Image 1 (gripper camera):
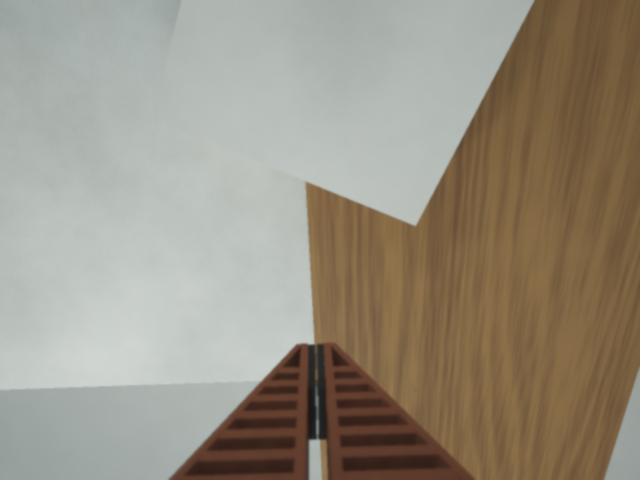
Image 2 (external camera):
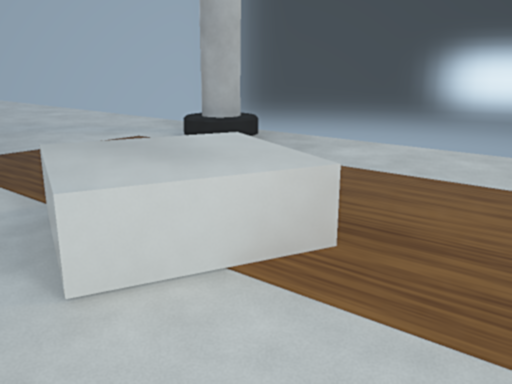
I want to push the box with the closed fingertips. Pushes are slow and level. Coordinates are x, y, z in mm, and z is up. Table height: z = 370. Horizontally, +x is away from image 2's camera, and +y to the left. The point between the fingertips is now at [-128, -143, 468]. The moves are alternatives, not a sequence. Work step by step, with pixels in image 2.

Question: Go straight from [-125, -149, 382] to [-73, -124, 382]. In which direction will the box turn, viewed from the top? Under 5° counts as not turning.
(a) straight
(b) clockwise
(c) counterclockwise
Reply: Center of mass: [176, 191]
Path: [345, 261] to [267, 214]
Looking along the push, its line passes 32 mm right of the center of mass.
Pushing on the right turns it counterclockwise.
Answer: c

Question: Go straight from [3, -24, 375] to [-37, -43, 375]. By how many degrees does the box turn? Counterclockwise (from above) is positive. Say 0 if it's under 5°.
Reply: Center of mass: [176, 191]
Path: [102, 187] to [115, 206]
Looking along the push, its line passes 24 mm right of the center of mass.
Pushing on the right turns it counterclockwise.
Answer: 19

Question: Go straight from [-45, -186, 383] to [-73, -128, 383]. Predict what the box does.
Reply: Center of mass: [176, 191]
Path: [388, 196] to [277, 213]
Looking along the push, its line passes 36 mm left of the center of mass.
Pushing on the left turns it clockwise.
Answer: It slides, and turns clockwise by about 15° (seen from above).

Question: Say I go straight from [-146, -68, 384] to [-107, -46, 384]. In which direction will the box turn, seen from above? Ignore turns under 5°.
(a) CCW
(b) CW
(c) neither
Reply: Center of mass: [176, 191]
Path: [90, 283] to [66, 236]
Looking along the push, its line passes 54 mm left of the center of mass.
Pushing on the left turns it clockwise.
Answer: b

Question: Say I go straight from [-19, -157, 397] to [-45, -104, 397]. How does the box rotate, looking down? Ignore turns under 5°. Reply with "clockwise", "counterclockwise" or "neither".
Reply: Center of mass: [176, 191]
Path: [325, 159] to [227, 169]
The line of the push goes through the center of mass.
That leaves almost no lever to turn it.
Answer: neither
